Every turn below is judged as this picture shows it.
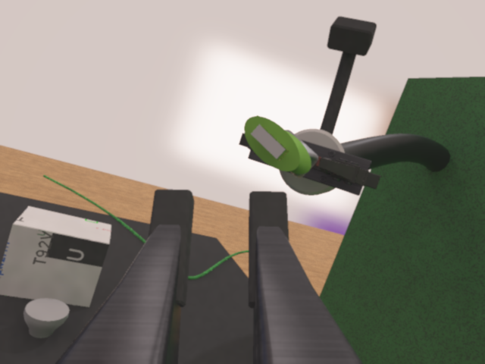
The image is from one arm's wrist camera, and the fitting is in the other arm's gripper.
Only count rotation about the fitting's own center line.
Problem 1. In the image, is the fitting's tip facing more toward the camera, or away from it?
Toward

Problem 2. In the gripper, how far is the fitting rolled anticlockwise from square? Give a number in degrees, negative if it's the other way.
-25
